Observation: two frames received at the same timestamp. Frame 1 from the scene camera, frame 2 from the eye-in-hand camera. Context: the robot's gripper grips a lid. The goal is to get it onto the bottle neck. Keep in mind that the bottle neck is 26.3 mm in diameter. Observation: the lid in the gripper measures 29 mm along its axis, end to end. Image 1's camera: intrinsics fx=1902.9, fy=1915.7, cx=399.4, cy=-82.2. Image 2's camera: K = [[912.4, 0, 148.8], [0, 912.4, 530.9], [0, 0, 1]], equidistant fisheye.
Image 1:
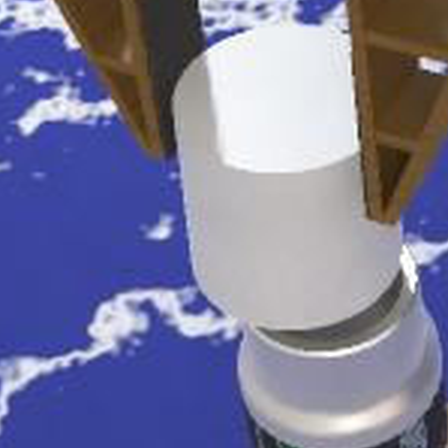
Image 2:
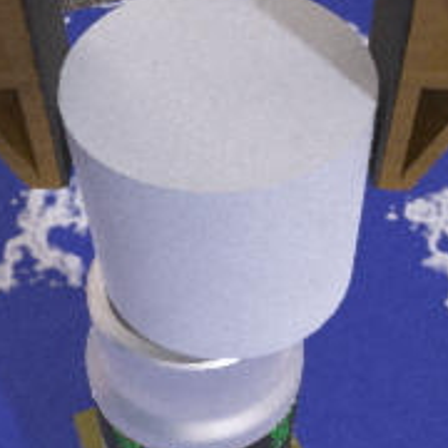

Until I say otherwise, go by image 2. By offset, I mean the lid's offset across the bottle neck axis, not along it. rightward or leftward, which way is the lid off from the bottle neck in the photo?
rightward
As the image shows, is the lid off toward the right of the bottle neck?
Yes
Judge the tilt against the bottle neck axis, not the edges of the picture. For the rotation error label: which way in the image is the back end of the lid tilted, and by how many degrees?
Left, 2°
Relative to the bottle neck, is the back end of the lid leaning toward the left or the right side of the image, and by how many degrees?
Toward the left side, 2 degrees
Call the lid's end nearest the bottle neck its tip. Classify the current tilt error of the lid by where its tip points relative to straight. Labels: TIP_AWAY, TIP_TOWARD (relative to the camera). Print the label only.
TIP_AWAY
